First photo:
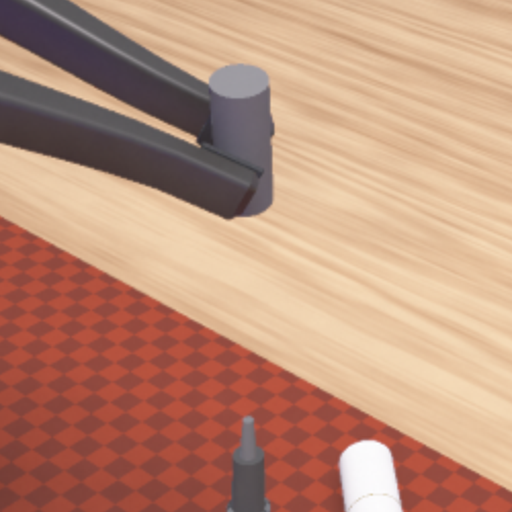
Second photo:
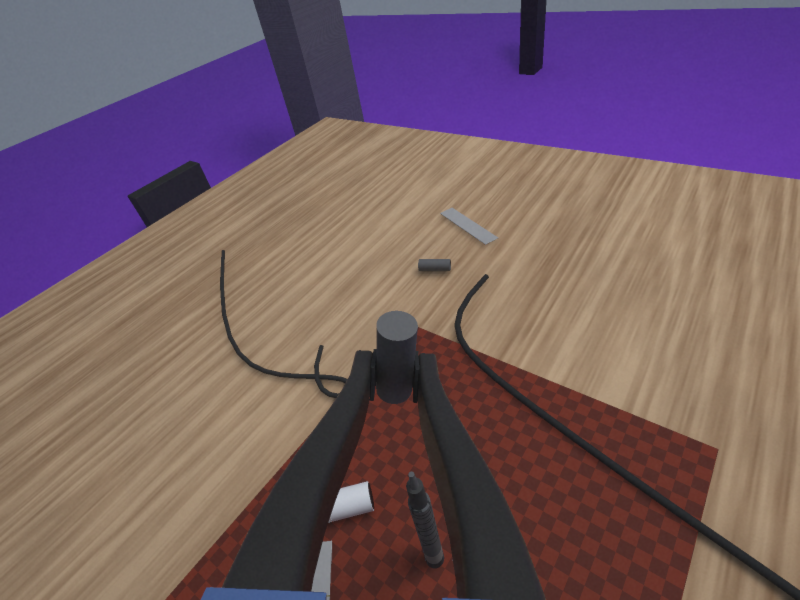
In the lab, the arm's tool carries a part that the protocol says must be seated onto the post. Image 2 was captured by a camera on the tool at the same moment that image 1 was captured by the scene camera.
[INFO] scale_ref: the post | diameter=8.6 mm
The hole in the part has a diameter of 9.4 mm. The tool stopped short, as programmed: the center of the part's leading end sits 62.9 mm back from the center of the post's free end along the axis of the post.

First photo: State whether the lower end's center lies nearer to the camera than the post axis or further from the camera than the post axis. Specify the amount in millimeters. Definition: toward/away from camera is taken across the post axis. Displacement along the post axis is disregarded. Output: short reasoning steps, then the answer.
The first photo: lower end at [245, 199], post at [248, 419]
The second photo: lower end at [394, 389], post at [411, 474]
Let g be the gap along the axis, d the offset away from the first photo's camera, and s the offset to the right in the first photo
s ≈ -0.4 mm
In the first photo it looks 47.6 mm out along the axis: 0.78 g + 0.63 d = 47.6
In the second photo it looks 2.2 mm across the axis (right is positive): -1.0 d + 0.08 s = 2.2
Solving: g = 62.8 mm, d = -2.2 mm
Final answer: Nearer, 2.2 mm
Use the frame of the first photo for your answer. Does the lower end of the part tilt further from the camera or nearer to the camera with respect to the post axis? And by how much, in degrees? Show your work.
Lower end at [245, 199]
30 mm back along its center line: [239, 89]
If it were straight, that would be at [244, 76]
The difference has a component of 10.8 px nearer to the camera
At about 1.99 px/mm, that's 10.8 / 1.99 = 5.4 mm
Its rear end leans asin(5.4 / 30) = 10° that way, so its lower end points further from the camera
Final answer: Further, 10 deg
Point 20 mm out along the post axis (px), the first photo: [247, 352]
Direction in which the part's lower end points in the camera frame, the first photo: [-0.07, 0.79, 0.60]
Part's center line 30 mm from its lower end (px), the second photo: [396, 330]
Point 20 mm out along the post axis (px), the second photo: [405, 451]
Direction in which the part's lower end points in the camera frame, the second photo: [-0.04, 0.73, 0.68]
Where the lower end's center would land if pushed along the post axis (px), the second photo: [416, 474]
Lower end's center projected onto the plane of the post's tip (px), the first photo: [246, 425]
